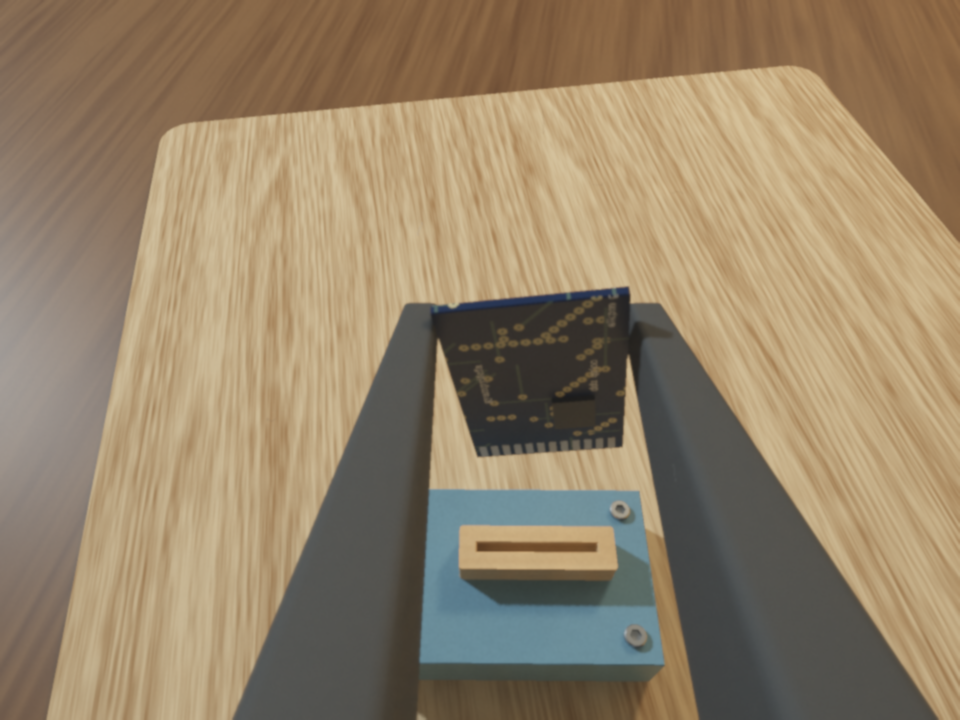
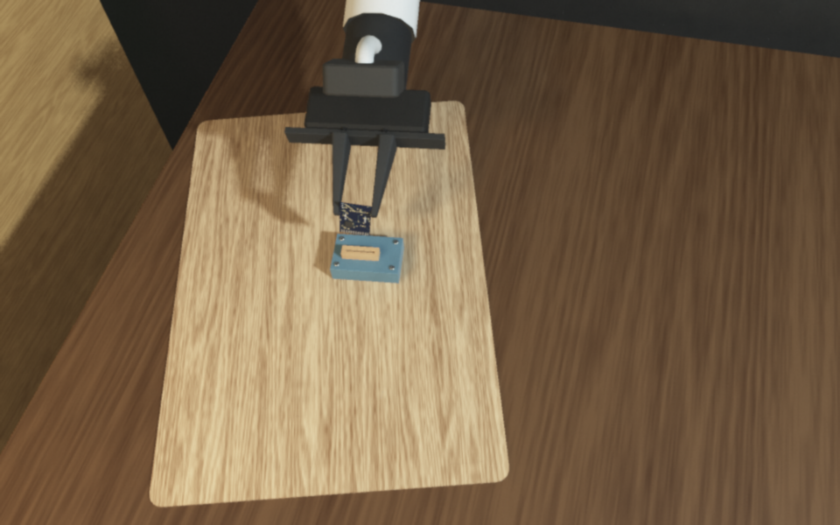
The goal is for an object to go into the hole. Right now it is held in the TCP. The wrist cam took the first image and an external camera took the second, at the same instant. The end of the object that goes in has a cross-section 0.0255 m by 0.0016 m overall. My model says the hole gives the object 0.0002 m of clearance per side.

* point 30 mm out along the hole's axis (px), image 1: (548, 485)
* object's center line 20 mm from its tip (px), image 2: (355, 219)
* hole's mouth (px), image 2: (360, 251)
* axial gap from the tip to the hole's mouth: 34.6 mm
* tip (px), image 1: (548, 449)
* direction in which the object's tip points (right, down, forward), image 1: [0.15, 0.58, 0.80]
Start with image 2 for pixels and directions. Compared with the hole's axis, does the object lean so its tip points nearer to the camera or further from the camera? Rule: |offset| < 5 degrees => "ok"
ok
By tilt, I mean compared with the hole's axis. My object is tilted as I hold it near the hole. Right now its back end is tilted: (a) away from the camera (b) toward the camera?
b
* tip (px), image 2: (354, 233)
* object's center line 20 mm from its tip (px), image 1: (540, 387)
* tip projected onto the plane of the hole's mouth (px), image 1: (535, 525)
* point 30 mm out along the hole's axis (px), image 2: (356, 231)
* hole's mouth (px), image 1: (537, 547)
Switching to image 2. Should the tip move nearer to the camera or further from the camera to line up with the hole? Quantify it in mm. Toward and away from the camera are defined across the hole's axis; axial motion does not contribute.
4.6 mm further
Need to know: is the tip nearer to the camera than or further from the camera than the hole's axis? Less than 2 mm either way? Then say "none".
nearer
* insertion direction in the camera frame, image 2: [0.05, 0.54, 0.84]
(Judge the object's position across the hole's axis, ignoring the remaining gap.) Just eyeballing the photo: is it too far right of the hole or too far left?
It's too far left.
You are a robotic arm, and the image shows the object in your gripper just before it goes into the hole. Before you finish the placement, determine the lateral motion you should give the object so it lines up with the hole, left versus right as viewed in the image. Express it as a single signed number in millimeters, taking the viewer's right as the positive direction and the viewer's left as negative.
+1.4 mm
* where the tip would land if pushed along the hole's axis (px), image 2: (359, 255)
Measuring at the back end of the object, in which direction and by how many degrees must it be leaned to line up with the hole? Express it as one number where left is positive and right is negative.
+8°
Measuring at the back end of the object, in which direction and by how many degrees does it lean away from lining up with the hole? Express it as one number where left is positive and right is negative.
-8°
